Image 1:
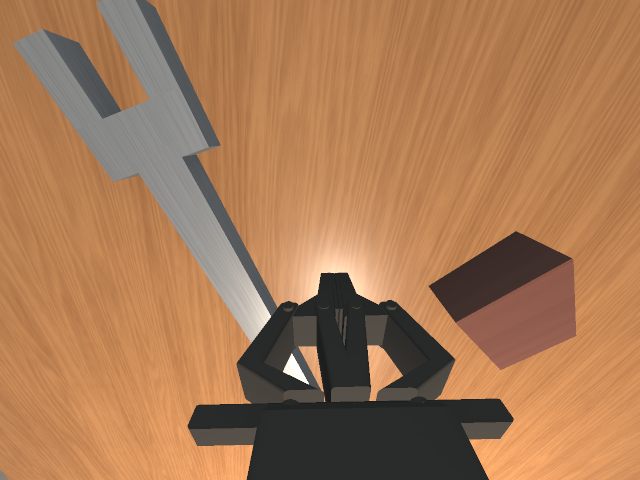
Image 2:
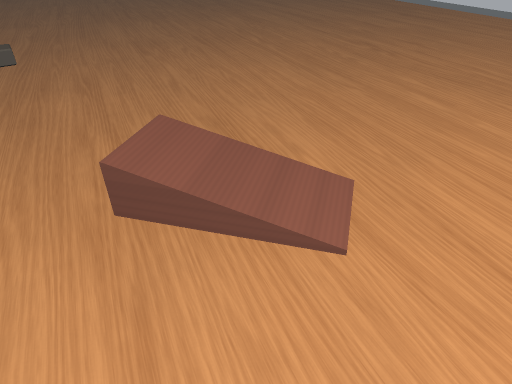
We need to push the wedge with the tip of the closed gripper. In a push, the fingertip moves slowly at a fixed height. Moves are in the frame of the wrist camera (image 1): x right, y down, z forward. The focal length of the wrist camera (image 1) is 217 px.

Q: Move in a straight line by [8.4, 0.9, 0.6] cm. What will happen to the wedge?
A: It slides along with almost no turn.
